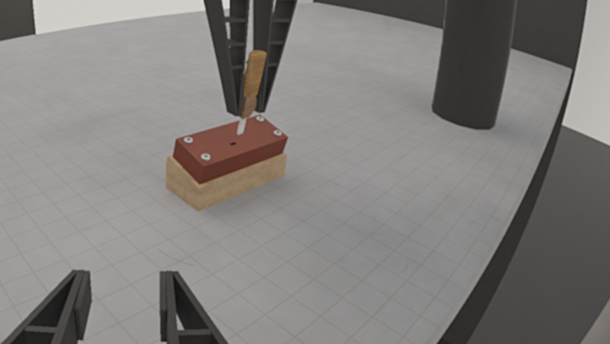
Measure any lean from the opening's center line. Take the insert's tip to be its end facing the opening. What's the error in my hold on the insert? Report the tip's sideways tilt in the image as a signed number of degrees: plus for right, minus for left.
1.7°

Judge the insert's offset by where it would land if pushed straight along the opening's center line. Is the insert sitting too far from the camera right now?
No

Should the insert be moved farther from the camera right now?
Yes

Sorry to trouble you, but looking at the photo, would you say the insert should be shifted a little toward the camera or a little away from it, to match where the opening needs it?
away

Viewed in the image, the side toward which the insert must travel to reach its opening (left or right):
Left
